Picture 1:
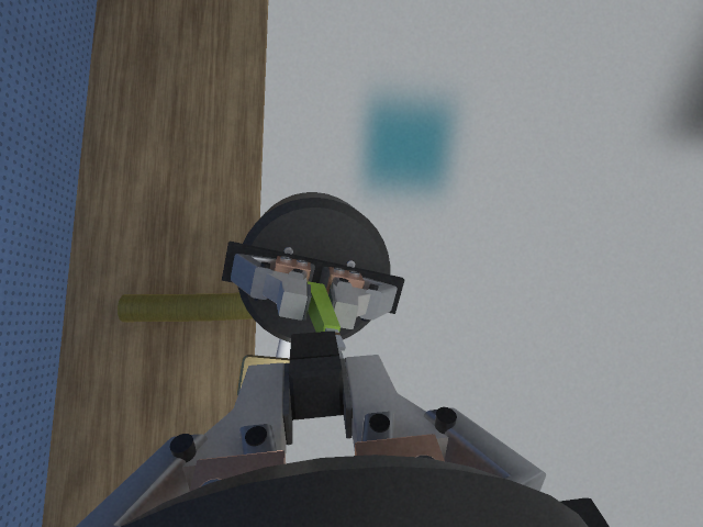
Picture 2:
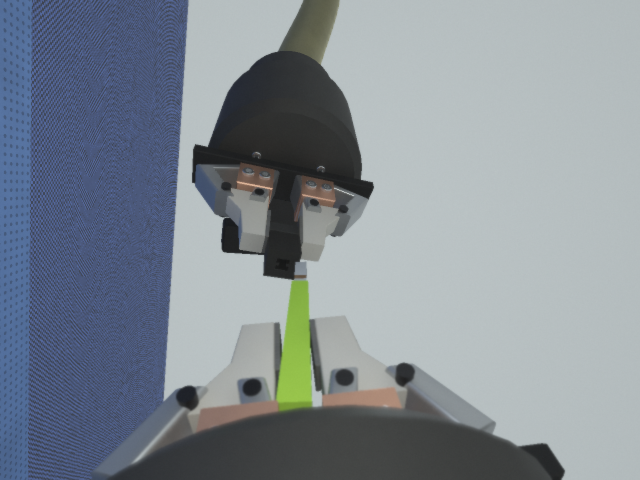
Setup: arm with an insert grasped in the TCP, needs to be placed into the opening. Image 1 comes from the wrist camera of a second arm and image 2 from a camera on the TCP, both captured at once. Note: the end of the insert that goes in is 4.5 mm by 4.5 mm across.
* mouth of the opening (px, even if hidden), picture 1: (314, 352)
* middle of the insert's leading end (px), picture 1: (337, 352)
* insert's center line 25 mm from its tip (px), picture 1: (326, 323)
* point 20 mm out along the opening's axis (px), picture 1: (312, 327)
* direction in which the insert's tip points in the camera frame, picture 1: [0.21, 0.22, -0.95]
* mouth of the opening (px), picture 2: (282, 264)
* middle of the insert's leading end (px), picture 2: (301, 266)
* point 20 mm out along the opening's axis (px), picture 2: (283, 295)
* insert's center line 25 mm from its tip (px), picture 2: (299, 305)
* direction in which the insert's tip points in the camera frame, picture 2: [-0.02, -0.48, 0.88]
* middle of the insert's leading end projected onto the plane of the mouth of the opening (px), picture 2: (301, 264)
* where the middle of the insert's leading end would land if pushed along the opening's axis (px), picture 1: (338, 355)
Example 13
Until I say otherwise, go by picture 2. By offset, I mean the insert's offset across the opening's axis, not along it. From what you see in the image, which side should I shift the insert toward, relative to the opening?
The left
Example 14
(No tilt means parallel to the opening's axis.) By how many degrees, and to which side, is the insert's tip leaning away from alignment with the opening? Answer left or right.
5 degrees, right
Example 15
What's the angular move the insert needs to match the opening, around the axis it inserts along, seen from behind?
16 degrees clockwise
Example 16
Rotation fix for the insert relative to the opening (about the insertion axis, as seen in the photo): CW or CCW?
CW
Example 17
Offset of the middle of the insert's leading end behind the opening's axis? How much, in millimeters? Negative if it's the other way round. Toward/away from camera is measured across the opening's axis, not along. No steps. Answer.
0.4
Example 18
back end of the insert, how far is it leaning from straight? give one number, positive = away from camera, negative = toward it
-2°
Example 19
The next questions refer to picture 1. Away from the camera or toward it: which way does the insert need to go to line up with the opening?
toward
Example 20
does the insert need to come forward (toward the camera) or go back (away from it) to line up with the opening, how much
forward, 2.2 mm
